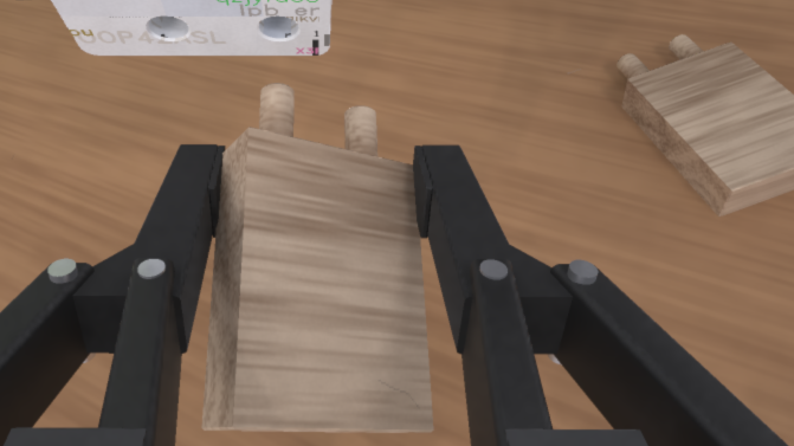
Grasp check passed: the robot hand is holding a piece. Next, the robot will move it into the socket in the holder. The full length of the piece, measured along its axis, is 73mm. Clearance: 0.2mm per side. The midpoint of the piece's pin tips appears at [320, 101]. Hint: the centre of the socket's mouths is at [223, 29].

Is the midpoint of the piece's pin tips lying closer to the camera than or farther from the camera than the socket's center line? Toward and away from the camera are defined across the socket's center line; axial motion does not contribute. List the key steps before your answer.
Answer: Leading end at [320, 101], socket at [223, 29]
Gap along the axis ≈ 2.9 mm
Pushed straight in, it lands at [320, 91]
Its miss has a component of 58.0 px farther from the camera
Scale that way ≈ 2.31 px/mm
Offset = 58.0 / 2.31 = 25.1 mm
=> Farther
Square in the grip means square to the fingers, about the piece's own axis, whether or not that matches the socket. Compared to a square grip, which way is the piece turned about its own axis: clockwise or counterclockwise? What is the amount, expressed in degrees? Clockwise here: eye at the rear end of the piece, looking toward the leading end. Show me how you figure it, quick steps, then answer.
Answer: Across its leading end, its midline runs from [262, 86] to [372, 115]
Square in the fingers, that would run from [257, 101] to [382, 101]
So it's rolled about 28° clockwise
=> 28° clockwise
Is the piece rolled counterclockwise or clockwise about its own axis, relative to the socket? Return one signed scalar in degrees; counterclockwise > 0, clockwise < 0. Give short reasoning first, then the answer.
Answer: Across its leading end, its midline runs from [262, 86] to [372, 115]
Matched to the socket, that would run from [257, 101] to [382, 101]
So it's rolled about 28° clockwise
=> -28
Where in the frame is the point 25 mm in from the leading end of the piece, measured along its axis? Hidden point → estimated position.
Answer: [320, 197]
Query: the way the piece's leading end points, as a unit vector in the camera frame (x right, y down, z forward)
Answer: [0.01, -0.90, 0.43]
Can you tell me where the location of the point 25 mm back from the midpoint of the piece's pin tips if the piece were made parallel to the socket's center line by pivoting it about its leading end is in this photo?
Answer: [320, 198]
